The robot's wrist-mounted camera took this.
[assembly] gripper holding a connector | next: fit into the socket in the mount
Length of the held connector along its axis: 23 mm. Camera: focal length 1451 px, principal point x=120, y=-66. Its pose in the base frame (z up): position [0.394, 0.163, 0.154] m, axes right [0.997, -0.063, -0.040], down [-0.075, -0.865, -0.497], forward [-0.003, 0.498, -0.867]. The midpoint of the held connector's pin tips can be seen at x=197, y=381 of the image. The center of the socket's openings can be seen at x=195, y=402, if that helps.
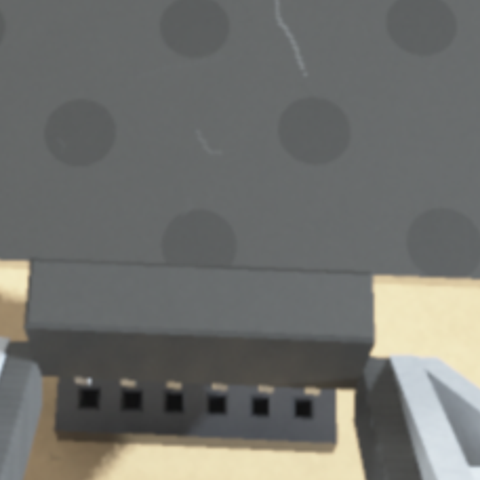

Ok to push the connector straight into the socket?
Yes. It's lined up and straight, so slide it straight in.
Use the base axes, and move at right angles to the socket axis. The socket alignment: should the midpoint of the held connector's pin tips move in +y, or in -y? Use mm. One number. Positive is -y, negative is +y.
-0.2
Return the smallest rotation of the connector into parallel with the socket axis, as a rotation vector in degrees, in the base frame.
[0, 0, 0]
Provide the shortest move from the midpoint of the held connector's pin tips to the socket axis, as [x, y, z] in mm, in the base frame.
[0.0, 0.2, 0.0]
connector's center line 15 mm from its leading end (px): x=198, y=331
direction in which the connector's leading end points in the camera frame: [0.04, 0.50, 0.87]
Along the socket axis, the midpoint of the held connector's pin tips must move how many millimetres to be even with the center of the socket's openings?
Can't tell exactly from nearly end-on: probably 6 to 19 mm. A look from the side would help.
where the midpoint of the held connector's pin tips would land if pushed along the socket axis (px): x=196, y=404
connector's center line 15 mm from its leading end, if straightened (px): x=198, y=331
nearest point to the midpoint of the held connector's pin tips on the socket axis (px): x=196, y=379
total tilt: 0°
